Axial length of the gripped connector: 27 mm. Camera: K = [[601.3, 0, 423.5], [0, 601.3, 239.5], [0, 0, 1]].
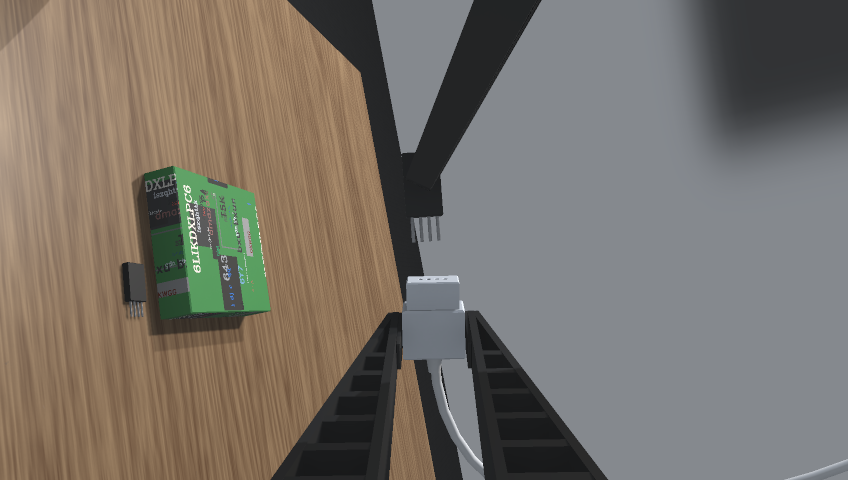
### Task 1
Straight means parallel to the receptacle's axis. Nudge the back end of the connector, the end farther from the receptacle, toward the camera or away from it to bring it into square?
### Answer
Toward the camera
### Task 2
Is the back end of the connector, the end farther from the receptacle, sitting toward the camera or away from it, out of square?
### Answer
Away from it
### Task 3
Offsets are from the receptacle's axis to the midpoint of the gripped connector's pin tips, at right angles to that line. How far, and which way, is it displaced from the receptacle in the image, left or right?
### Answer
1.6 mm left
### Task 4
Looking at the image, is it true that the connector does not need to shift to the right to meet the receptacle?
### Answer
No
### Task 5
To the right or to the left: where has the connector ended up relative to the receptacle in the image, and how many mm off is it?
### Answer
To the left, 1.6 mm
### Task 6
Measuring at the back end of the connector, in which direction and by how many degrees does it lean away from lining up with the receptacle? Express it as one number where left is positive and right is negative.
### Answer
+3°
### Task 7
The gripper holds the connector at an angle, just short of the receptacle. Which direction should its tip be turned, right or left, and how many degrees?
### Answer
Left, 3 degrees
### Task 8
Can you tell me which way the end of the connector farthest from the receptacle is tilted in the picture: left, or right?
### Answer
Left
